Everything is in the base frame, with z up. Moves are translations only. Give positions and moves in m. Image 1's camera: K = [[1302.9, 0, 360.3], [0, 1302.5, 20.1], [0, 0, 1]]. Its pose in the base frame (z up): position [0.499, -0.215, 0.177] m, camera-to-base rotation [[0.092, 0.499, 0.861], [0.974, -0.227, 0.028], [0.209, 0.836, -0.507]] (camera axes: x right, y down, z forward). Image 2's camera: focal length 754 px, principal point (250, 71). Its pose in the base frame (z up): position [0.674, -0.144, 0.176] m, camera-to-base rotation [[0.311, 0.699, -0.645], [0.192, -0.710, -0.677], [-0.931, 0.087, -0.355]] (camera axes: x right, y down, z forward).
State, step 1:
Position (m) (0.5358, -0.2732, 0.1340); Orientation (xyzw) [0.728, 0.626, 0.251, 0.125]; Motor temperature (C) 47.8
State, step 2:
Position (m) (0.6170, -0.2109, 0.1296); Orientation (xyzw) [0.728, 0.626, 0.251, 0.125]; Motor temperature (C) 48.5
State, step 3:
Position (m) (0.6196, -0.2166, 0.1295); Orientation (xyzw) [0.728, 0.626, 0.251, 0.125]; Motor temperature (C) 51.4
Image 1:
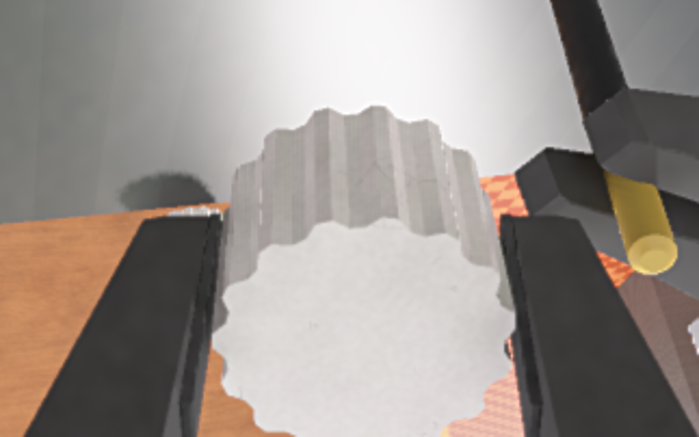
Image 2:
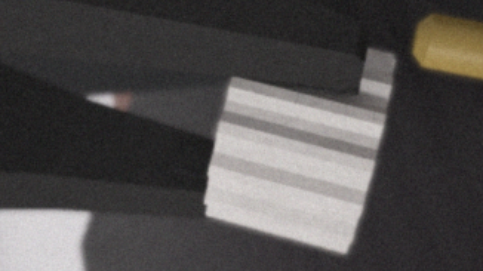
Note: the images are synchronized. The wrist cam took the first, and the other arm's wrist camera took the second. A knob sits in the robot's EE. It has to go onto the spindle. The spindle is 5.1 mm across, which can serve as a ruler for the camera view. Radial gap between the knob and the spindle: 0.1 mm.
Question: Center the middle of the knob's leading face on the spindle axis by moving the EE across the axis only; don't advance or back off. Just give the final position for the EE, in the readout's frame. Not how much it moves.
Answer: (0.6275, -0.1878, 0.1389)

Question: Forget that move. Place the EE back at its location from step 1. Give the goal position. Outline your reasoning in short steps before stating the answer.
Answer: Now at (0.6196, -0.2166, 0.1295)
Move by (-0.0838, -0.0566, 0.0045)
x: 0.6196 - 0.0838 = 0.5358
y: -0.2166 - 0.0566 = -0.2732
z: 0.1295 + 0.0045 = 0.1340
=> (0.5358, -0.2732, 0.1340)
